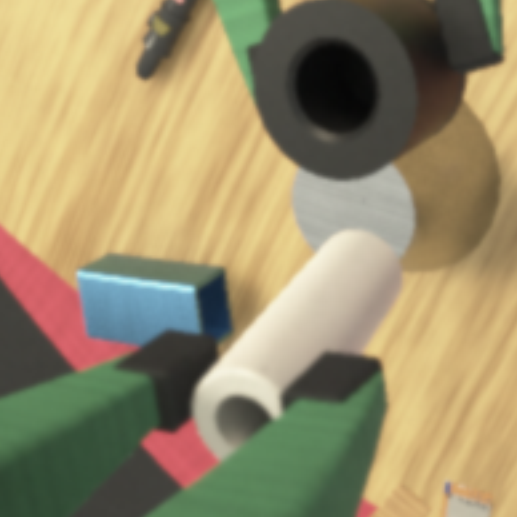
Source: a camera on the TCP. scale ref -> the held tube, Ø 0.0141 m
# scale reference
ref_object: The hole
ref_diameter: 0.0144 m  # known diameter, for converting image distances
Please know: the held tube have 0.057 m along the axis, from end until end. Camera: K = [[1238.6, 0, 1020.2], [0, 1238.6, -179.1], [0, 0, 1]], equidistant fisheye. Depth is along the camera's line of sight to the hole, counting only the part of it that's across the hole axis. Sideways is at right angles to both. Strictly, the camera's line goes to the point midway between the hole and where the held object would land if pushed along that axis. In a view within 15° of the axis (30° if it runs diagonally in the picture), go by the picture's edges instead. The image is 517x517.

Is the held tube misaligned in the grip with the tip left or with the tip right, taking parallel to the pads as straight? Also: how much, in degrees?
Left, 6°
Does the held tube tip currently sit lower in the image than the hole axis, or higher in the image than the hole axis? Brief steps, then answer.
Tip at (360, 272), hole at (332, 90)
Gap along the axis ≈ 0.9 mm
Pushed straight in, it lands at (362, 270)
Its miss has a component of 170.1 px down in the image
Scale that way ≈ 6.47 px/mm
Offset = 170.1 / 6.47 = 26.3 mm
Answer: Lower
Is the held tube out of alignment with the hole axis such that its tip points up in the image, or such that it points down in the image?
Up
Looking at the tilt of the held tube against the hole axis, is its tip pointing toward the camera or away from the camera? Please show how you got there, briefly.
If it were straight, the held tube would be seen about 28° from end-on
It's seen about 25° from end-on
Its rear end leans 28 - 25 = 3° toward the camera, so its tip points away from the camera
Answer: Away
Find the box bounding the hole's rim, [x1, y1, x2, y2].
[291, 44, 373, 135]
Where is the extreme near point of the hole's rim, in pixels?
(366, 68)
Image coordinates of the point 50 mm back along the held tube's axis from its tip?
(262, 402)
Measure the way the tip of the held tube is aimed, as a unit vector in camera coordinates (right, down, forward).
[-0.25, 0.02, 0.97]
